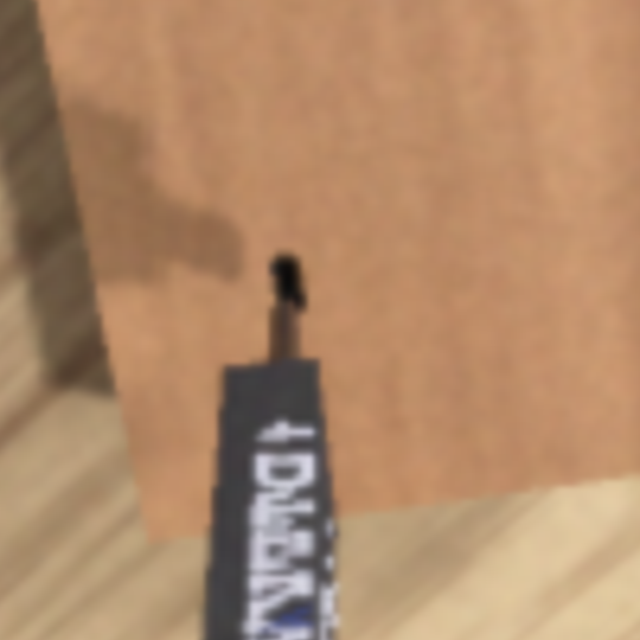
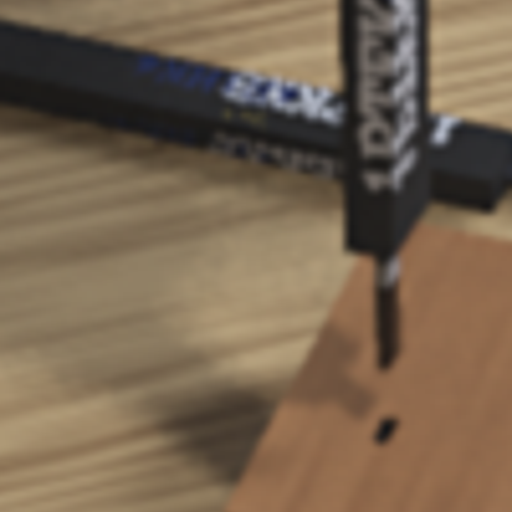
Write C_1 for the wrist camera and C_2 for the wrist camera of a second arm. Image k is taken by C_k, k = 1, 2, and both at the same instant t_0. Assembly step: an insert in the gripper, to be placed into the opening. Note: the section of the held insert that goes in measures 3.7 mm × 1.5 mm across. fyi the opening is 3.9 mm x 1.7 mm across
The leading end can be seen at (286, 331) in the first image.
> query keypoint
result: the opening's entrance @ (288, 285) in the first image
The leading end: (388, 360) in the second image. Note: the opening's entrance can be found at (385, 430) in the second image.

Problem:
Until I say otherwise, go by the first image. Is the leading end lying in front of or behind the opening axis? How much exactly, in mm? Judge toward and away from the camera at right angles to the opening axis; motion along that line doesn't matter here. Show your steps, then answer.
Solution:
The first image: leading end at (286, 331), opening at (288, 285)
The second image: leading end at (388, 360), opening at (385, 430)
Let g be the gap along the axis, d the offset away from the first image's camera, and s the offset to the right in the first image
s ≈ -0.1 mm
In the first image it looks 2.3 mm out along the axis: 0.45 g + 0.89 d = 2.3
In the second image it looks 6.1 mm out along the axis: 0.75 g - 0.59 d - 0.3 s = 6.1
Solving: g = 7.2 mm, d = -1.1 mm
Final answer: 1.1 mm in front

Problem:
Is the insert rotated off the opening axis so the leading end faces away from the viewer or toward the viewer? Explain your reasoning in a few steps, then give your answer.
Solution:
If it were straight, the insert would be seen about 28° from end-on
It's seen about 24° from end-on
Its rear end leans 28 - 24 = 4° toward the viewer, so its leading end points away from the viewer
Final answer: away

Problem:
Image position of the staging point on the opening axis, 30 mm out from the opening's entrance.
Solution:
(291, 585)

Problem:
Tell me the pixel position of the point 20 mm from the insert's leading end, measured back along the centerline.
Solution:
(278, 509)

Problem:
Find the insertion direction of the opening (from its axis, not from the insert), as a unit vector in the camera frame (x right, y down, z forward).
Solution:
[0.02, -0.60, 0.80]

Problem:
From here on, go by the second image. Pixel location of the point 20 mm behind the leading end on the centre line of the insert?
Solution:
(386, 165)

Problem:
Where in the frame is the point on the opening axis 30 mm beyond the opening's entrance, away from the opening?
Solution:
(379, 155)

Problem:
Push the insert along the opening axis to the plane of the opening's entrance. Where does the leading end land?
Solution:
(389, 422)

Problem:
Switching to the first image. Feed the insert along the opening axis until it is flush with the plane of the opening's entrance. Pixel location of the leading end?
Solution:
(285, 267)

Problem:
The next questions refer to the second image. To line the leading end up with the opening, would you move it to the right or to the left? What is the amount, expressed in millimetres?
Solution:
0.4 mm left
